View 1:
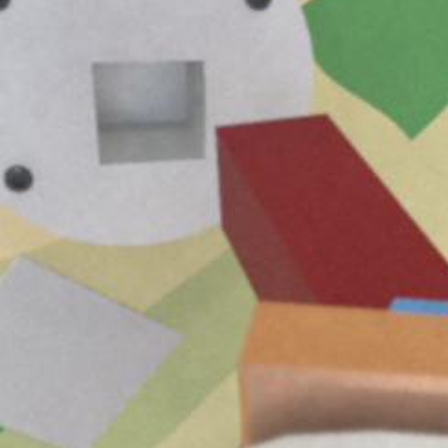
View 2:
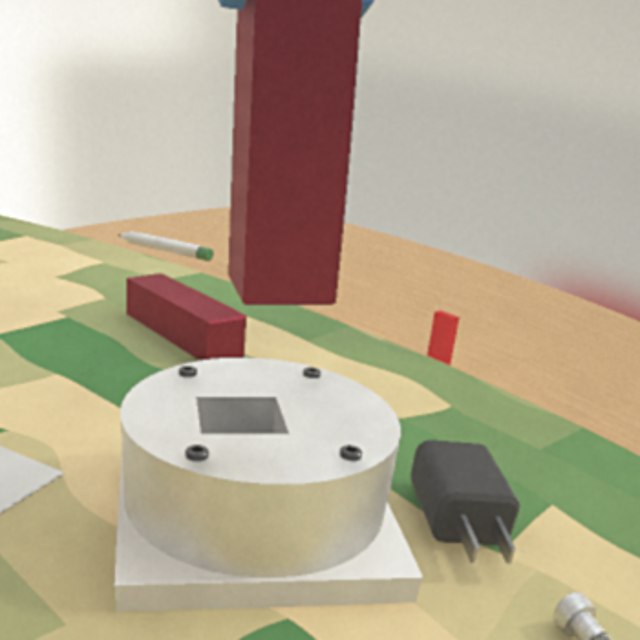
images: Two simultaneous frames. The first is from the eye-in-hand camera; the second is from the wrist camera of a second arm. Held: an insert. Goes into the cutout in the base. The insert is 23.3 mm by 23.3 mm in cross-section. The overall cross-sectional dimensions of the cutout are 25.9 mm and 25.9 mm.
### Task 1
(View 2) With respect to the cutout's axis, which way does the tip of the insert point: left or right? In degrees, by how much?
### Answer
Right, 0.6°
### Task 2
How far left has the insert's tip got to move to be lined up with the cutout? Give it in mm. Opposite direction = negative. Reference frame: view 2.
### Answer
8
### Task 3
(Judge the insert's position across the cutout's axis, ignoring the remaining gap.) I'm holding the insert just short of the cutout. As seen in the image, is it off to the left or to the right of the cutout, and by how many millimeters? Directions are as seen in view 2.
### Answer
To the right, 8 mm
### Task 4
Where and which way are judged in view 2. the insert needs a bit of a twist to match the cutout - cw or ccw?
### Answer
cw
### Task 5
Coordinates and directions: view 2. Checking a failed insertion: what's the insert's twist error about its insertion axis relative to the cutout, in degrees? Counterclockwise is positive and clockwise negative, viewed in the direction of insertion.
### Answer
3.4°
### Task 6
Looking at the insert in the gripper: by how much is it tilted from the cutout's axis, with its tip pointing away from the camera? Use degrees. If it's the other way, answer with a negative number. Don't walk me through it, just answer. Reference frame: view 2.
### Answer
2.0
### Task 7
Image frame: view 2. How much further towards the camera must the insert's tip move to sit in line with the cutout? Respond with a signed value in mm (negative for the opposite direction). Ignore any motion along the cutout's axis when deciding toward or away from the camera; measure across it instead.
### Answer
-16
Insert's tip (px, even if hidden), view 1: [271, 168]
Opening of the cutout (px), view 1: [151, 113]
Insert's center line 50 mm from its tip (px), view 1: [357, 302]
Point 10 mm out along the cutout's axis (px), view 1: [158, 130]
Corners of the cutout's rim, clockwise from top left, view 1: [91, 62], [205, 60], [205, 158], [99, 165]
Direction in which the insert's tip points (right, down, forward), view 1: [-0.40, -0.56, 0.72]
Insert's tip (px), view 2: [279, 291]
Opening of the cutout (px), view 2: [240, 414]
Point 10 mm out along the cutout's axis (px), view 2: [242, 384]
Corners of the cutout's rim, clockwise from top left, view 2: [195, 396], [276, 396], [289, 434], [200, 434]
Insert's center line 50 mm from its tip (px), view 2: [291, 98]
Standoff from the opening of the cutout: 45 mm
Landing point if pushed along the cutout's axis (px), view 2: [267, 441]
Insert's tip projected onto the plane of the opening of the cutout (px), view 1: [224, 88]
